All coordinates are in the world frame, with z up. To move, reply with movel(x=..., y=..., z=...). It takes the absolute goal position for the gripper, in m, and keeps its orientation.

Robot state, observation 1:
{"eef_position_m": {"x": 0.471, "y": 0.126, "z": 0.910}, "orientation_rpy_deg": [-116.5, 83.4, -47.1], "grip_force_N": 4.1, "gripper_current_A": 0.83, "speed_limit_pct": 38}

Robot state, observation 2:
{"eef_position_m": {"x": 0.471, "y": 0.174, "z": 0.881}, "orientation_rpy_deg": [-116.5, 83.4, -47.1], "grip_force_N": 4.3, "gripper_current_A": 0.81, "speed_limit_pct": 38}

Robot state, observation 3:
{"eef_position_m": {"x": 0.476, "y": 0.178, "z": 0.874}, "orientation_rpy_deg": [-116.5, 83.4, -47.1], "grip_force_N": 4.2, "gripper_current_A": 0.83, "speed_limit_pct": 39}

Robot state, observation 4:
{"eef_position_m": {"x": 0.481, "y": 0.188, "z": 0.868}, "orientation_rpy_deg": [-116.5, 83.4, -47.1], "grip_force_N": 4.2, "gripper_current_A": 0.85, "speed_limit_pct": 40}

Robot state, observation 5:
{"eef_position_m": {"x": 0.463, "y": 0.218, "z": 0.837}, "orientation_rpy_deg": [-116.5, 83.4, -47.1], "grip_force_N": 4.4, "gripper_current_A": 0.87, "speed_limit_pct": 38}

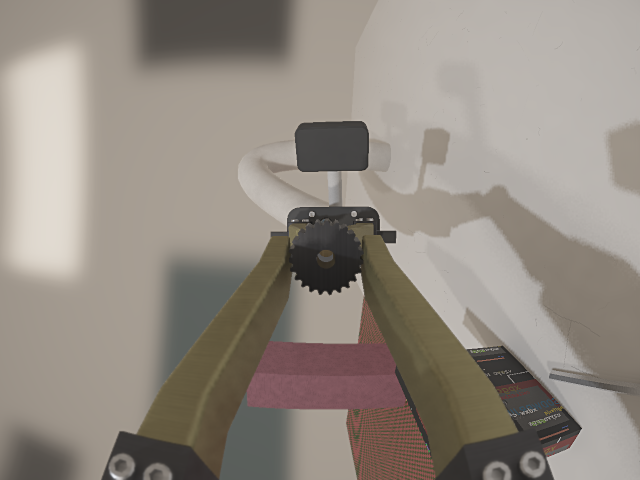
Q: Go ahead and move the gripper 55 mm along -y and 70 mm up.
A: movel(x=0.463, y=0.163, z=0.907)
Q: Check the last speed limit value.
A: 38%
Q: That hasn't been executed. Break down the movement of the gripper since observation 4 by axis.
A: {"x": -0.018, "y": 0.030, "z": -0.031}
